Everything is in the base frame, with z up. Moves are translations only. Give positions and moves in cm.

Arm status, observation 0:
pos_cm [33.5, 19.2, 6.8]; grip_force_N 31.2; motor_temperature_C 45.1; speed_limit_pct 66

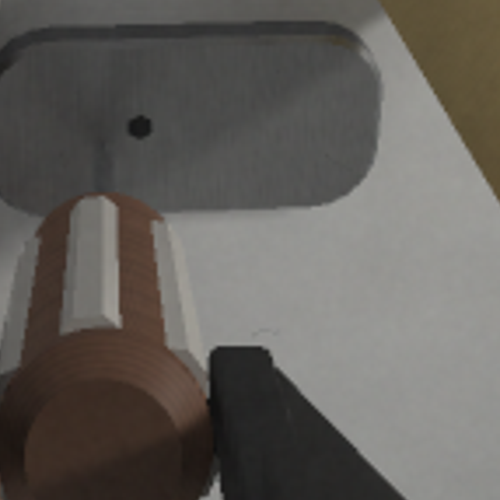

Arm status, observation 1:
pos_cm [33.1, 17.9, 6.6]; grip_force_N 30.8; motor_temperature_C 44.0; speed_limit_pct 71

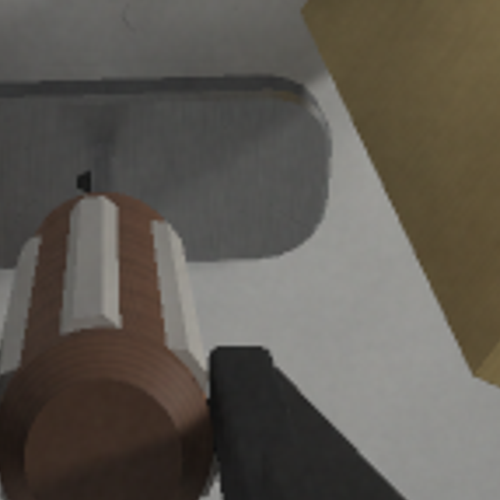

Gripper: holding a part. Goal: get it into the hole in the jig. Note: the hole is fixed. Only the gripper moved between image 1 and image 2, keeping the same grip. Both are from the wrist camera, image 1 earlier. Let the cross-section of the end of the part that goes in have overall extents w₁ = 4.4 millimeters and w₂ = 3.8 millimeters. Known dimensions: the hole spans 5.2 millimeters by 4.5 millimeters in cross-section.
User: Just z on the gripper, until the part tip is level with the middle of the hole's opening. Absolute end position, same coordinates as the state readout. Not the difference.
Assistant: [33.1, 17.9, 6.5]

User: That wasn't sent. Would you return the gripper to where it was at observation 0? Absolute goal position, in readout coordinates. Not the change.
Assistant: [33.5, 19.2, 6.8]
